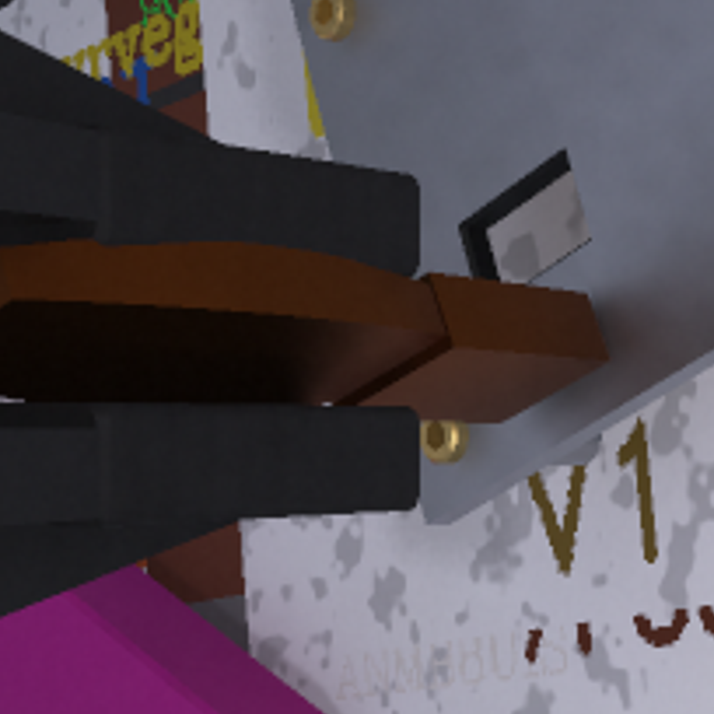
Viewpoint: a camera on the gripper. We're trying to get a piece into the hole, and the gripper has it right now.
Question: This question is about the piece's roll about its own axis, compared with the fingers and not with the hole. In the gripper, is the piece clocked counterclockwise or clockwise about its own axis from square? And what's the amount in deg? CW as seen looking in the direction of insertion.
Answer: counterclockwise, 24°
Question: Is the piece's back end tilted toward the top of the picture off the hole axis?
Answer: yes
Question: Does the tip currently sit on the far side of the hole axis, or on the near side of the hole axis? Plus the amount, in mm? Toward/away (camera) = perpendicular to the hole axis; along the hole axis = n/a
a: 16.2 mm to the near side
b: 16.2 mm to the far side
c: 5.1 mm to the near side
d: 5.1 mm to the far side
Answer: c
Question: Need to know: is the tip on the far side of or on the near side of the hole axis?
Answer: near side
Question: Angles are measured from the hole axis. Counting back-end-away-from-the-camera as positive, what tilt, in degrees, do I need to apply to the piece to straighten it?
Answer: 9 degrees
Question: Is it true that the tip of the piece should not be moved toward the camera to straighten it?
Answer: No
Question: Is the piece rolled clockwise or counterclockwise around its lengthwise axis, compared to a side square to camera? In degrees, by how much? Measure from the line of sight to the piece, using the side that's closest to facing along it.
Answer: counterclockwise, 29°
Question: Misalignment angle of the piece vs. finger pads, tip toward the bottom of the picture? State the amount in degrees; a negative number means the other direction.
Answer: 1
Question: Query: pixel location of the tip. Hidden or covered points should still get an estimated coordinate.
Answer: [547, 359]
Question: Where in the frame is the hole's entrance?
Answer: [522, 232]
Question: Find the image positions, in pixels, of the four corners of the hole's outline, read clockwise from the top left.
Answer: [462, 227], [562, 154], [586, 237], [483, 307]
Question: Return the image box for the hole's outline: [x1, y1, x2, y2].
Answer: [462, 154, 586, 307]
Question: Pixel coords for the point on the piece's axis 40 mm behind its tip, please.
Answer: [45, 317]
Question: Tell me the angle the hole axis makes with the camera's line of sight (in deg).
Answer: 51°
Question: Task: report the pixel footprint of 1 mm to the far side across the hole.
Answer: 8.6
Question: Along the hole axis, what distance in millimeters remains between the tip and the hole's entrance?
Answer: 1.0 mm
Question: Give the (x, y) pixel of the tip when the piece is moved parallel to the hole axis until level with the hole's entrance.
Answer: [558, 359]
